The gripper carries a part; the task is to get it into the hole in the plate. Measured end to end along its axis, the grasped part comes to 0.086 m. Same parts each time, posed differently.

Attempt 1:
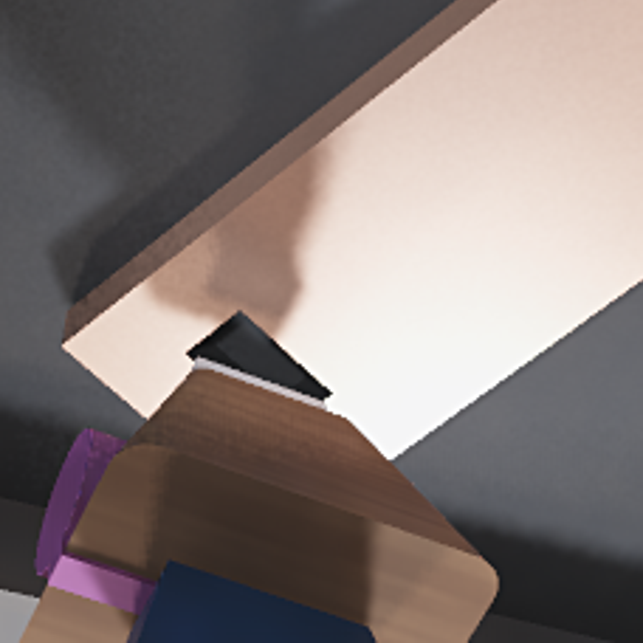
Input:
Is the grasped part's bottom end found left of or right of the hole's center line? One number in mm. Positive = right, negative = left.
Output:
-1
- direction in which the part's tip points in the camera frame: [0.00, -0.39, 0.92]

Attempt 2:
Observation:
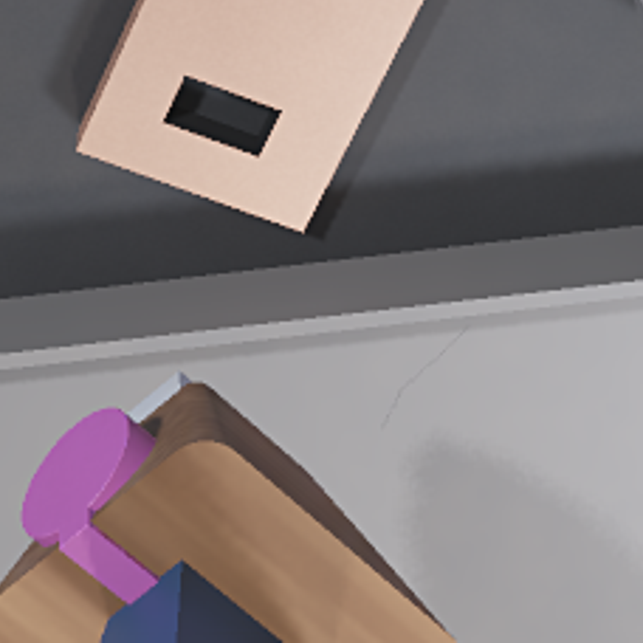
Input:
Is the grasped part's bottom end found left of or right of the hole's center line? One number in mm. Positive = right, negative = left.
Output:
-4
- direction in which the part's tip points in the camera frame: [-0.08, -0.36, 0.93]

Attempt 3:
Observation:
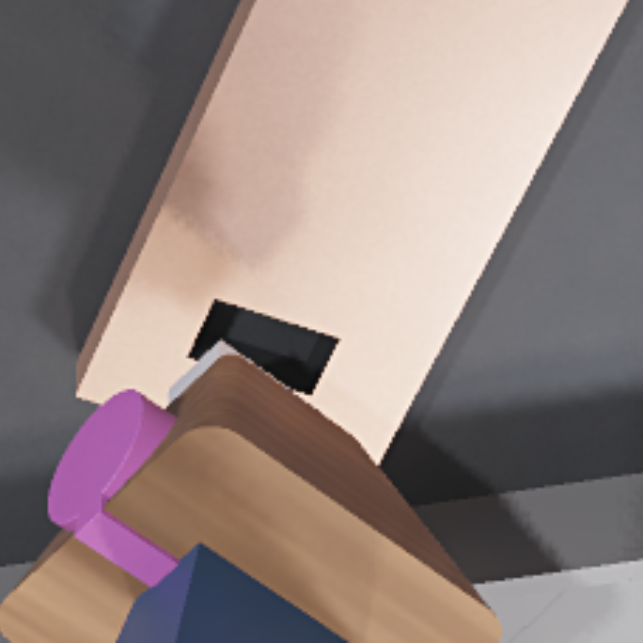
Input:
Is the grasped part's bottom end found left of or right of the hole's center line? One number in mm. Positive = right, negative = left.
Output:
-2
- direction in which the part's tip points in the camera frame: [0.00, -0.41, 0.91]

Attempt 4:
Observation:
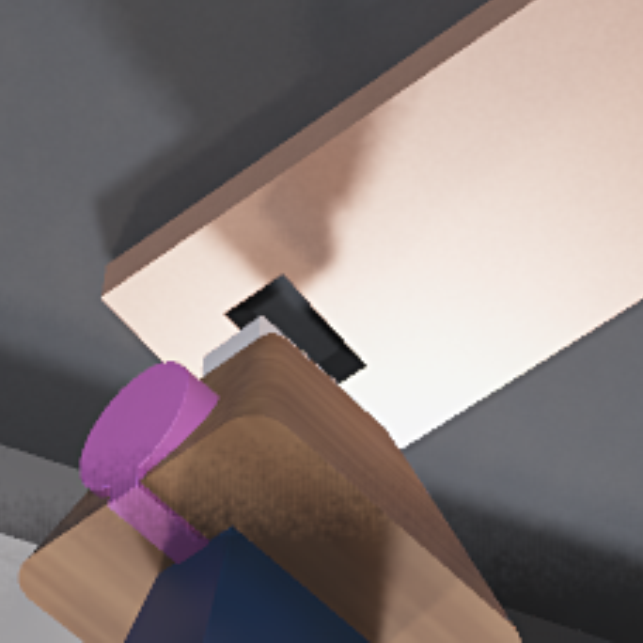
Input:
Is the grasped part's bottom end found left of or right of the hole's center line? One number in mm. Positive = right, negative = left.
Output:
-2
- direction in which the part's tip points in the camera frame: [0.05, -0.45, 0.89]

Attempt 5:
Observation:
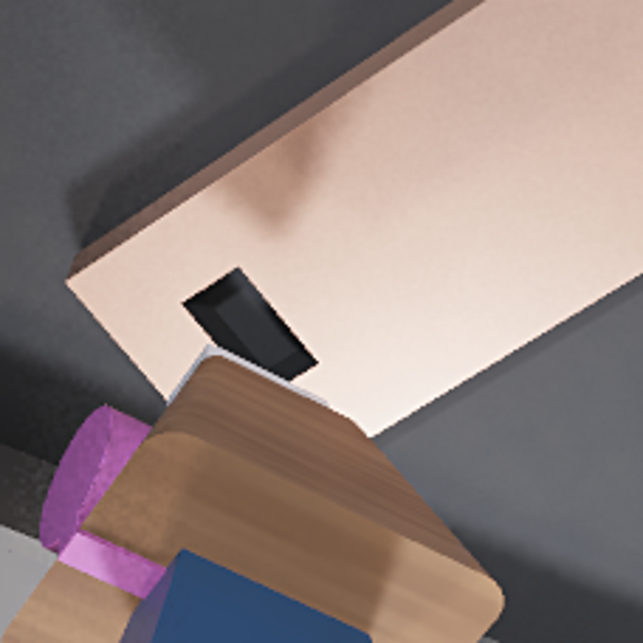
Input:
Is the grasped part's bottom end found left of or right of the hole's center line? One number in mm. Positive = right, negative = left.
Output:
1
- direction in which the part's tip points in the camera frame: [0.00, -0.41, 0.91]

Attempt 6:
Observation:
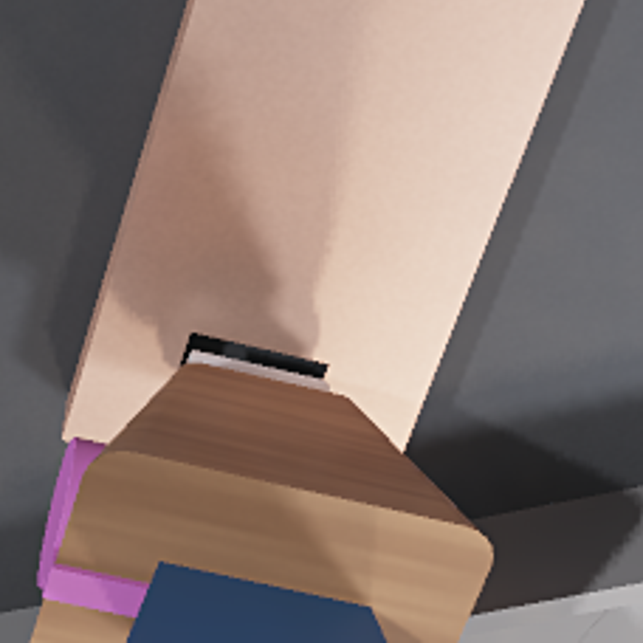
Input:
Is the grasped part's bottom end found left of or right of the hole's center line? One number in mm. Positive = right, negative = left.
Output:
0
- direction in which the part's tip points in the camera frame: [0.00, -0.41, 0.91]

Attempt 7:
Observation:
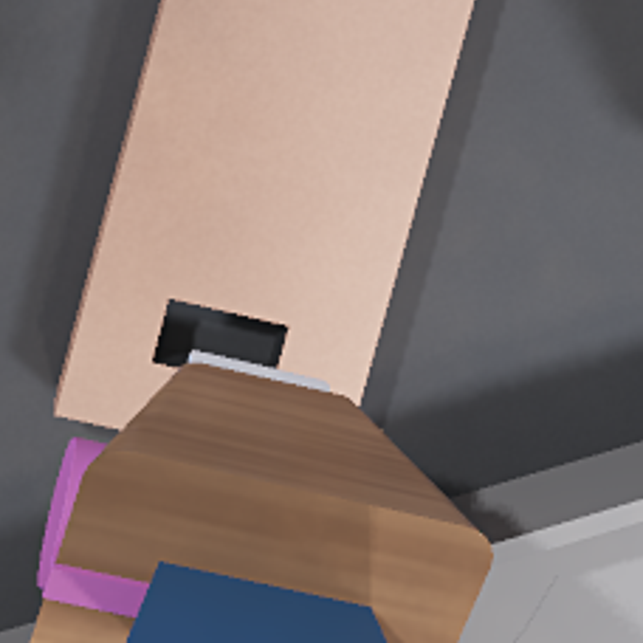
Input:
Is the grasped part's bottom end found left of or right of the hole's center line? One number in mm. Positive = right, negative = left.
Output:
2
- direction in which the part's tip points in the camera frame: [0.00, -0.41, 0.91]

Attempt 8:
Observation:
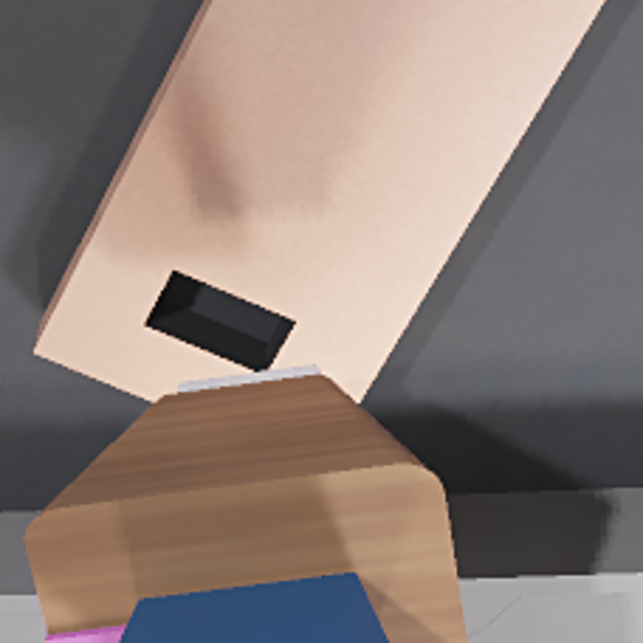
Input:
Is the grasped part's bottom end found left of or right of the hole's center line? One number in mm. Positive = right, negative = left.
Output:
4
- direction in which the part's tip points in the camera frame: [0.01, -0.38, 0.92]
